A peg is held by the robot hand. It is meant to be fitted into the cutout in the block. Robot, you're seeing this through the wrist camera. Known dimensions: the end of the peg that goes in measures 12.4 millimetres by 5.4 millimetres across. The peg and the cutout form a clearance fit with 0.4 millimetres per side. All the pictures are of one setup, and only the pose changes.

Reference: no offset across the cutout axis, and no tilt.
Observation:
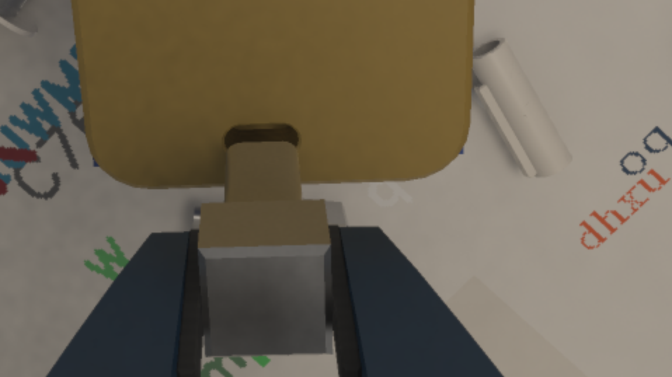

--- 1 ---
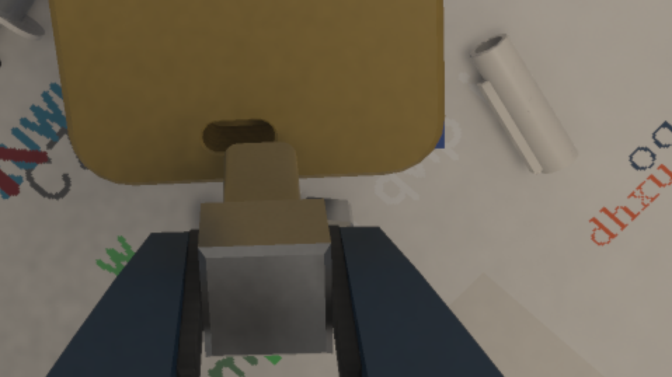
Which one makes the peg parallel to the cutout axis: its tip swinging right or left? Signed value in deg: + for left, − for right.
-3
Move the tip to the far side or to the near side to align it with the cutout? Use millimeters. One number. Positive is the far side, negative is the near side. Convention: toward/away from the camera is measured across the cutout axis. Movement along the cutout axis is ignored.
0.9
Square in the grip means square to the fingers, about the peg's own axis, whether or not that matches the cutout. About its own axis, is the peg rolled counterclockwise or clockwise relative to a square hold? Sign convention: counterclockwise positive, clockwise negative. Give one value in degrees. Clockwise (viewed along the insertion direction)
0
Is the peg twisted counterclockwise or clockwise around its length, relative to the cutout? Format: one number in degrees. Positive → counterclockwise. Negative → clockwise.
-2
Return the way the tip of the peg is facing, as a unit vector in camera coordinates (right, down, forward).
[0.03, -0.34, 0.94]

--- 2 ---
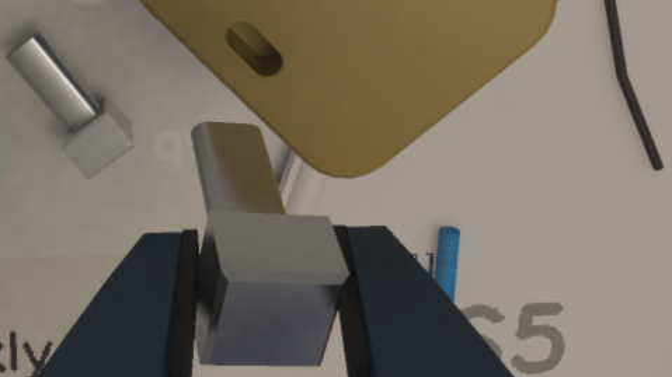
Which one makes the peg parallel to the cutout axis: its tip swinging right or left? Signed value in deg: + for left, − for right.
-10
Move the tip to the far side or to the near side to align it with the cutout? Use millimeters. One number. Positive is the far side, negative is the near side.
-4.2
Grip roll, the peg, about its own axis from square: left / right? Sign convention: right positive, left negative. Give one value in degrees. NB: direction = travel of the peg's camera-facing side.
13
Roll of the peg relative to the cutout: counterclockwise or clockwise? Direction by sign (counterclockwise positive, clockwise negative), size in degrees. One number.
37
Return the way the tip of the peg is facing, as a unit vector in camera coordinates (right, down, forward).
[-0.13, -0.50, 0.86]

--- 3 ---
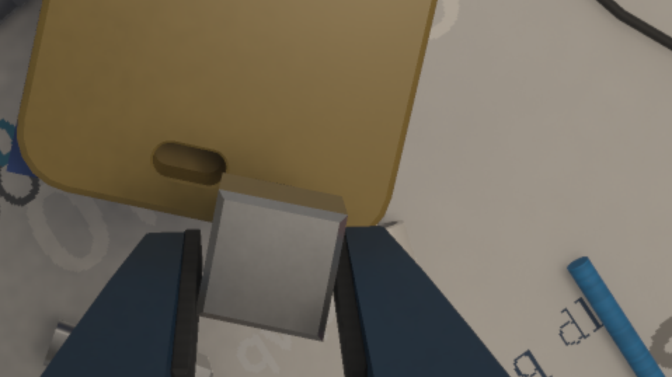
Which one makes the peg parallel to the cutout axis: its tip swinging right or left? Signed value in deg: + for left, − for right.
5
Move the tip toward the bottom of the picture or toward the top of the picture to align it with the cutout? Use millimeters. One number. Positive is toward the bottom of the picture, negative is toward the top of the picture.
-5.1
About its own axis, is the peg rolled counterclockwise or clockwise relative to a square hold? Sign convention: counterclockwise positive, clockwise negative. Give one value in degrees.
-13
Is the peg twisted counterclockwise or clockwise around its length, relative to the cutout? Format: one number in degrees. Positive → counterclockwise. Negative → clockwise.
2
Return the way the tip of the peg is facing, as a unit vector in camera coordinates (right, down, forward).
[0.07, -0.04, 1.00]

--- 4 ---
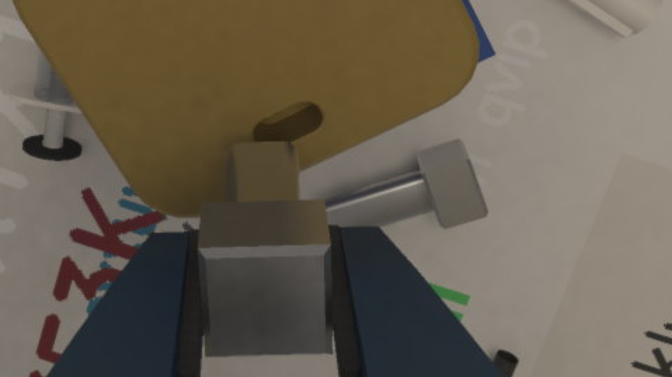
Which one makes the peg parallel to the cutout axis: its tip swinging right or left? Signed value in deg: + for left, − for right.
0
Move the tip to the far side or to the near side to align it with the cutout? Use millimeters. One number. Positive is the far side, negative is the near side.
-1.7
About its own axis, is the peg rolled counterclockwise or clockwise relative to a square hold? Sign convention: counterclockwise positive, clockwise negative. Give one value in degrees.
0
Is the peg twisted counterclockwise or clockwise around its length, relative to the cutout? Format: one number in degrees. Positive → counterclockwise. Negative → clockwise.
-26
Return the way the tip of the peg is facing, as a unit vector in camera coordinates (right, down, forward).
[0.04, -0.34, 0.94]

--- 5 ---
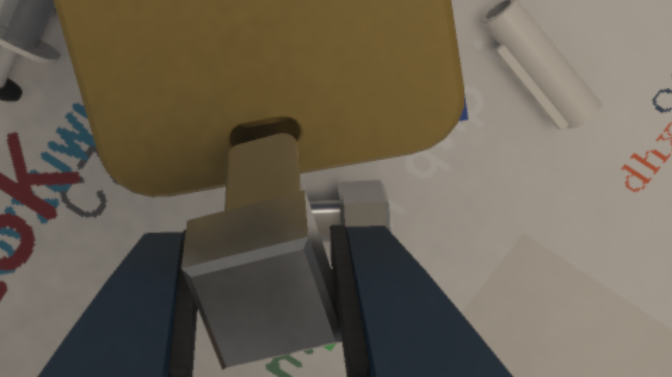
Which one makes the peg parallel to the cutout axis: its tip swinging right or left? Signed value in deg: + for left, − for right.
0
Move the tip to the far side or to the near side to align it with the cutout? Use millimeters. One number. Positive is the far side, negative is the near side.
2.7
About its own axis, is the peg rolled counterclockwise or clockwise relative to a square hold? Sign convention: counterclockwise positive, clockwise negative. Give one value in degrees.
15
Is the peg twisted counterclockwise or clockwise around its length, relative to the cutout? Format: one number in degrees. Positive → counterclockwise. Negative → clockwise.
6
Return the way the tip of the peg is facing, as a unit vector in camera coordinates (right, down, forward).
[0.05, -0.37, 0.93]

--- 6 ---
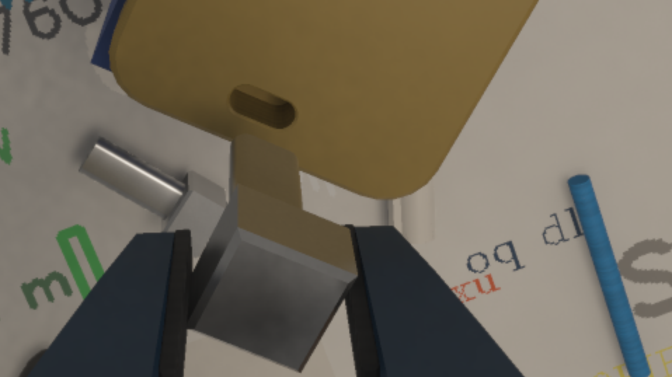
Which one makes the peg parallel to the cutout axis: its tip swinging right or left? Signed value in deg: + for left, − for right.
0
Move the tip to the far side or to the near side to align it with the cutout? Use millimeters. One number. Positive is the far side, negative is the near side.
0.0
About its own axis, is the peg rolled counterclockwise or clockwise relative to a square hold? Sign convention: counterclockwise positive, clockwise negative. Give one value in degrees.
-27
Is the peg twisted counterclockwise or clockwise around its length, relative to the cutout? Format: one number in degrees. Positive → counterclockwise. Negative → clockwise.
0
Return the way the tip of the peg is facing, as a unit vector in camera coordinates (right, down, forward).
[0.04, -0.34, 0.94]

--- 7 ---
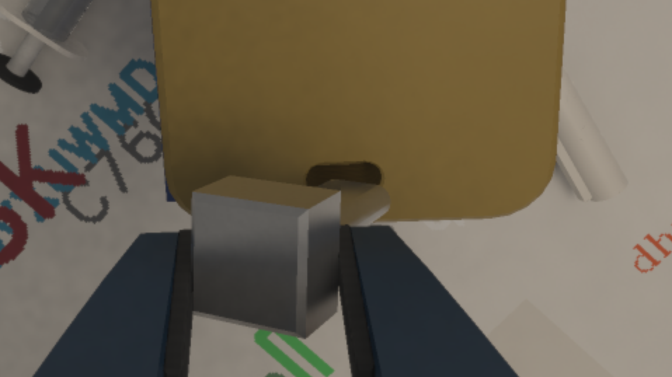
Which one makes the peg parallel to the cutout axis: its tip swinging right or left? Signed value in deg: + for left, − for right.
23
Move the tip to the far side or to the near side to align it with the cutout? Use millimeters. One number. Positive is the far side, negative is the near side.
-1.0
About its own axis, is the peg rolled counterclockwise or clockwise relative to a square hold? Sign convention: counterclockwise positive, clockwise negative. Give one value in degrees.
-4
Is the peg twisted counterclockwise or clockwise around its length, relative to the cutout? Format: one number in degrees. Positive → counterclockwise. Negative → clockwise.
0
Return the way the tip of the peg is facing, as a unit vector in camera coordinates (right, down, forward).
[0.48, -0.06, 0.88]
